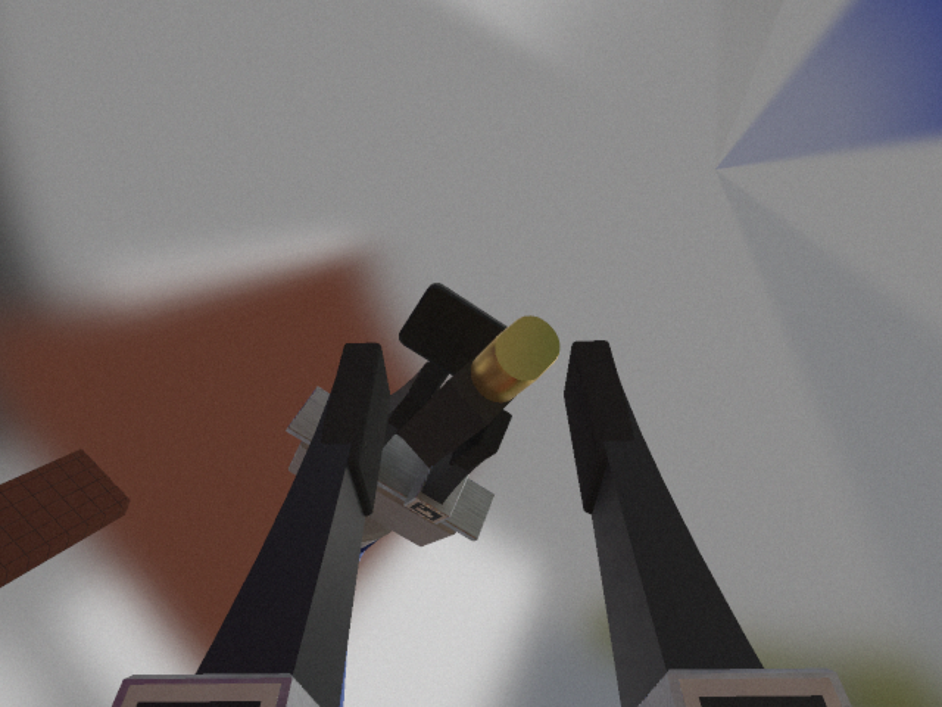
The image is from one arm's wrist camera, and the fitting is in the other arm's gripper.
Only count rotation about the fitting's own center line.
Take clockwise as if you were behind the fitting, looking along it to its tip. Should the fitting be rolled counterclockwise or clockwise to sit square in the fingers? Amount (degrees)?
clockwise, 18 degrees
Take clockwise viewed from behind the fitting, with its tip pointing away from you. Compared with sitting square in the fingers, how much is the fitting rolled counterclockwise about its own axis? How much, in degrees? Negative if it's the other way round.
18
